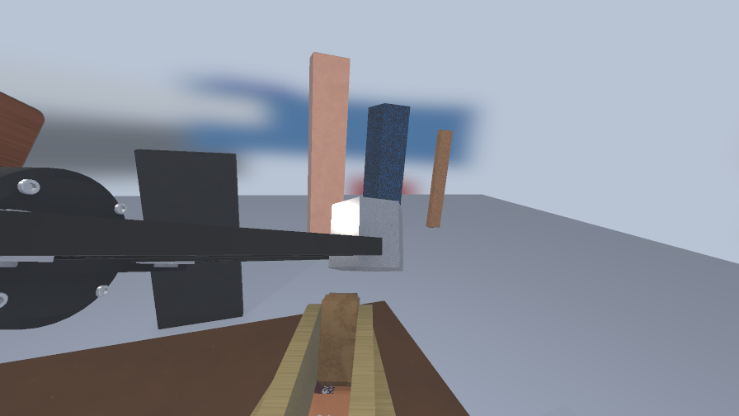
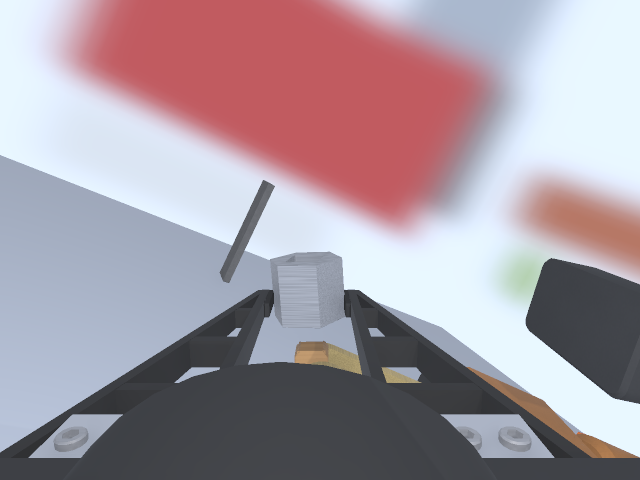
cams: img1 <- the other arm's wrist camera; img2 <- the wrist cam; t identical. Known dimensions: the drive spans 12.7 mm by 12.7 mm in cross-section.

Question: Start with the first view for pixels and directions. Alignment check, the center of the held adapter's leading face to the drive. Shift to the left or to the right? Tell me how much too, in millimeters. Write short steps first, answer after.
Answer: Leading end at [367, 269], drive at [342, 293]
Gap along the axis ≈ 8.7 mm
Pushed straight on, it lands at [367, 293]
Its miss has a component of 25.0 px to the right
Scale that way ≈ 2.74 px/mm
Offset = 25.0 / 2.74 = 9.1 mm
Answer: left, 9.1 mm

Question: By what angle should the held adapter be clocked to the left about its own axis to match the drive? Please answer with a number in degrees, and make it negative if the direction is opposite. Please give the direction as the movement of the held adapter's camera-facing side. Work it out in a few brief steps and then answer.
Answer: Across its leading end, its midline runs from [335, 269] to [401, 269]
Matched to the drive, that would run from [333, 269] to [401, 270]
So it's rolled about 12° to the left
Answer: -12

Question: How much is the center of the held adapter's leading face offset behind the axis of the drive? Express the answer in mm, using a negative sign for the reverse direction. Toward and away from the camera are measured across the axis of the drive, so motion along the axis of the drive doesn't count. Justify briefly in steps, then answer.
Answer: The first view: leading end at [367, 269], drive at [342, 293]
The second view: leading end at [309, 316], drive at [311, 346]
Let g be the gap along the axis, d the offset away from the first view's camera, and s the offset to the right in the first view
s ≈ 9.1 mm
In the first view it looks 8.6 mm out along the axis: 1.0 g + 0.07 d = 8.6
In the second view it looks -0.4 mm across the axis (right is positive): -1.0 d - 0.01 s = -0.4
Solving: g = 8.6 mm, d = 0.3 mm
Answer: 0.3

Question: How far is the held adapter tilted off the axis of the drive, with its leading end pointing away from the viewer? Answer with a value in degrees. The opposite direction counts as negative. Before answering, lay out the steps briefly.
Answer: Leading end at [367, 269]
20 mm back along its center line: [368, 217]
If it were straight, that would be at [368, 217]
The difference has a component of 0.4 px away from the viewer
At about 0.54 px/mm, that's 0.4 / 0.54 = 0.7 mm
Its tail end leans asin(0.7 / 20) = 2° that way, so its leading end points toward the viewer
Answer: -2
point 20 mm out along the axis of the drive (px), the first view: [344, 238]
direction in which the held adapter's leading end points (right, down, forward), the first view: [-0.02, 0.96, -0.28]
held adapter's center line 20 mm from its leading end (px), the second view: [306, 268]
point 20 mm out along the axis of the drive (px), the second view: [310, 295]
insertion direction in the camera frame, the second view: [0.03, 0.99, 0.16]
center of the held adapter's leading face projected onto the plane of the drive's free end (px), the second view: [310, 337]
